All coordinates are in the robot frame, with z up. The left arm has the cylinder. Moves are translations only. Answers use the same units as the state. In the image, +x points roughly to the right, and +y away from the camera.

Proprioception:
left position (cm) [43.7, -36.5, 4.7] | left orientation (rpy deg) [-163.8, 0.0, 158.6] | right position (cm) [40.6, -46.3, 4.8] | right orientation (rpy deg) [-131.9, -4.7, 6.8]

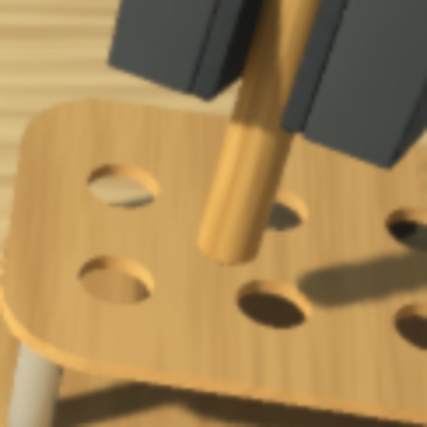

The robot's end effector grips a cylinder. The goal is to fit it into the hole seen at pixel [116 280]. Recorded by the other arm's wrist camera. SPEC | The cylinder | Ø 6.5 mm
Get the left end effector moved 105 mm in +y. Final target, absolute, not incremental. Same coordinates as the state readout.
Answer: [43.7, -26.0, 4.7]

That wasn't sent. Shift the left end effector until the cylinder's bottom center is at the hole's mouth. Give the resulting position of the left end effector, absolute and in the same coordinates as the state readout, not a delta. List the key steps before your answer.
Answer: Now at [43.7, -36.5, 4.7]
Move by [-1.0, 0.4, -0.9]
x: 43.7 - 1.0 = 42.7
y: -36.5 + 0.4 = -36.1
z: 4.7 - 0.9 = 3.8
Final answer: [42.7, -36.1, 3.8]
